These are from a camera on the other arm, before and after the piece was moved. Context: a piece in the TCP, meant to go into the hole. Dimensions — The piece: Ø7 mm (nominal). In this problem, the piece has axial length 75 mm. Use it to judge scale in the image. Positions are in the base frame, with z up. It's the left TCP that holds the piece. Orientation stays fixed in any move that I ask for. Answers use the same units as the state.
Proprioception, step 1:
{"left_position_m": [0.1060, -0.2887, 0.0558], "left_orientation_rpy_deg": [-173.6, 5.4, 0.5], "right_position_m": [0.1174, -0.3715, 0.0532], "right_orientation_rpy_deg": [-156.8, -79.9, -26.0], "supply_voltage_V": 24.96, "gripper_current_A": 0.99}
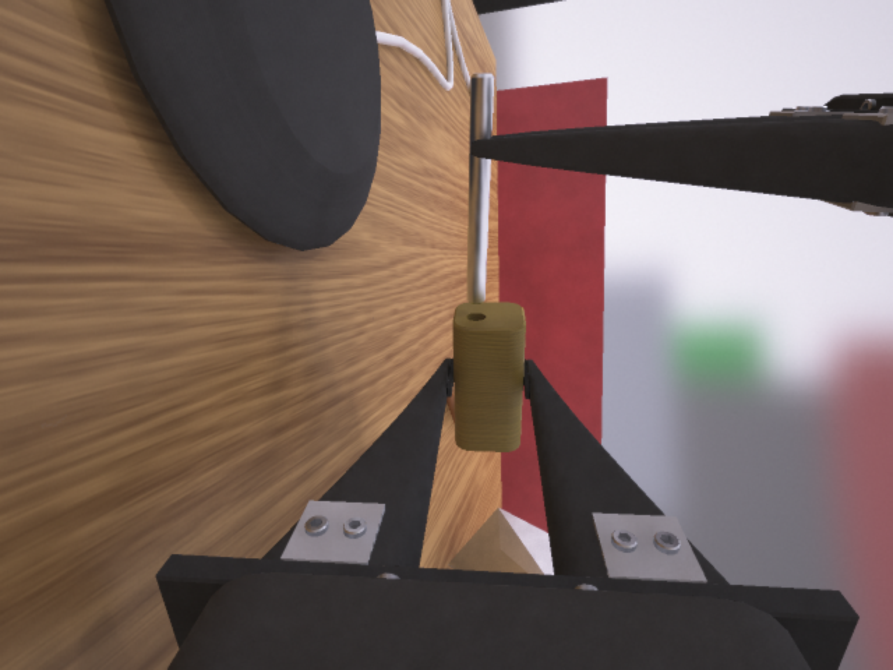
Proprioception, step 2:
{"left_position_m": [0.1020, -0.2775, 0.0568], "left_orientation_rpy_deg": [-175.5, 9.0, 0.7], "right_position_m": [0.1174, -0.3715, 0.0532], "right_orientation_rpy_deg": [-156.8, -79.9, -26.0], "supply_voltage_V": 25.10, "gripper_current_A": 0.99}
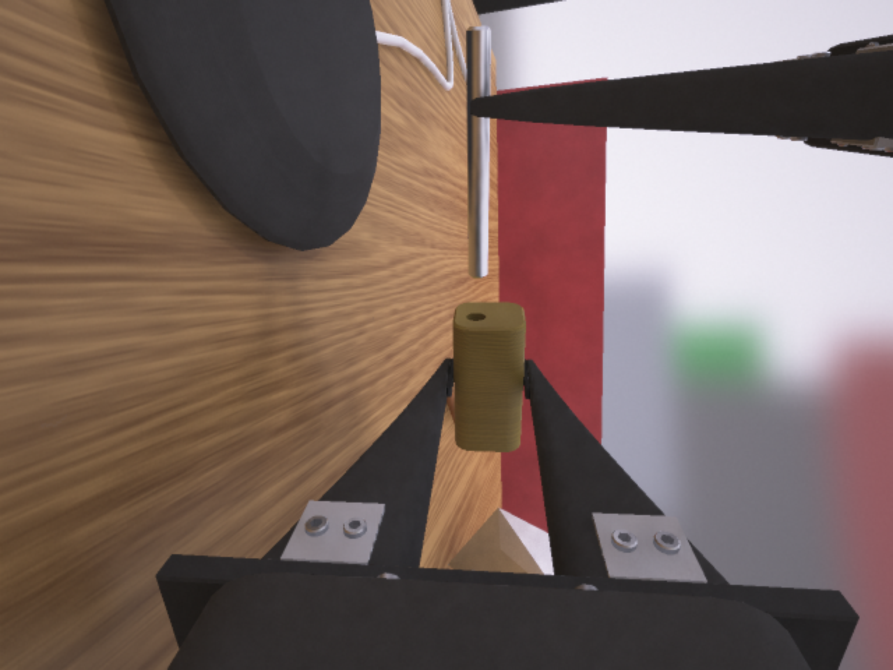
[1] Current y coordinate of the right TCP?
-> -0.3715
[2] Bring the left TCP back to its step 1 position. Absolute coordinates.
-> [0.1060, -0.2887, 0.0558]
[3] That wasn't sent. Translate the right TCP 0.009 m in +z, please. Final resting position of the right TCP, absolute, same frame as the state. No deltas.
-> [0.1174, -0.3715, 0.0622]
